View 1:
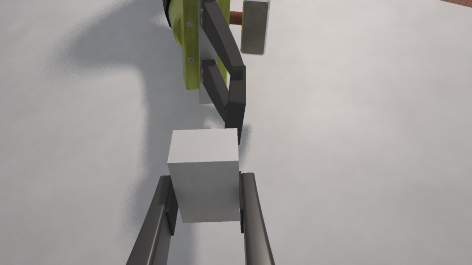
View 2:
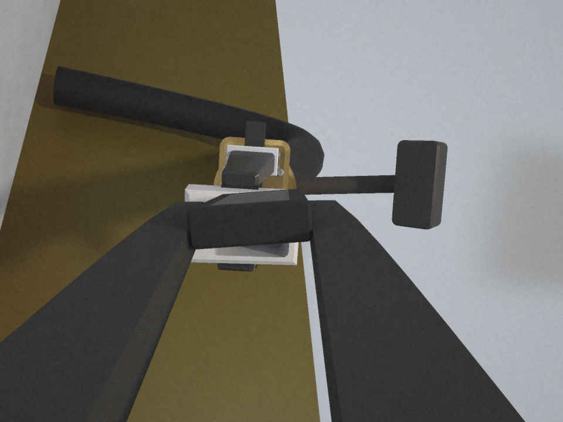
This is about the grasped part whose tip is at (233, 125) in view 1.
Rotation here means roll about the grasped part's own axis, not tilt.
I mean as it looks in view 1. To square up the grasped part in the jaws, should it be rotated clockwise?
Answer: no

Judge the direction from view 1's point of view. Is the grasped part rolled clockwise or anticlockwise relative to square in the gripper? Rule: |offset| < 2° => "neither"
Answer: clockwise

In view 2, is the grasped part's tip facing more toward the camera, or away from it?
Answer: away

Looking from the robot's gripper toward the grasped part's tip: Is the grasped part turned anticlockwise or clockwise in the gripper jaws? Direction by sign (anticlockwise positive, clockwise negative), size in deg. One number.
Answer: 3

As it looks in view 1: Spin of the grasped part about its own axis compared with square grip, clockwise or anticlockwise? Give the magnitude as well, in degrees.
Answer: clockwise, 3°

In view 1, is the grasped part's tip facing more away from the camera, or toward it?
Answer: toward
